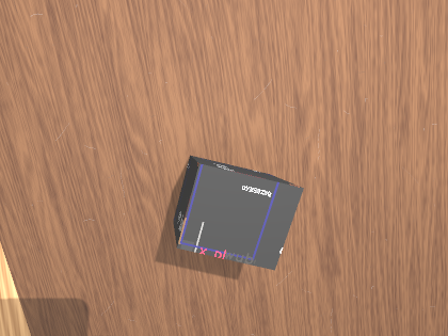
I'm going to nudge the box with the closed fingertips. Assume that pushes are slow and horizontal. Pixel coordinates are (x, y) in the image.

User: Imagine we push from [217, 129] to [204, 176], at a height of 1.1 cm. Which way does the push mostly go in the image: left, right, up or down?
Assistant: down

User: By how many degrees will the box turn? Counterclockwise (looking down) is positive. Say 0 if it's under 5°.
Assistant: 13
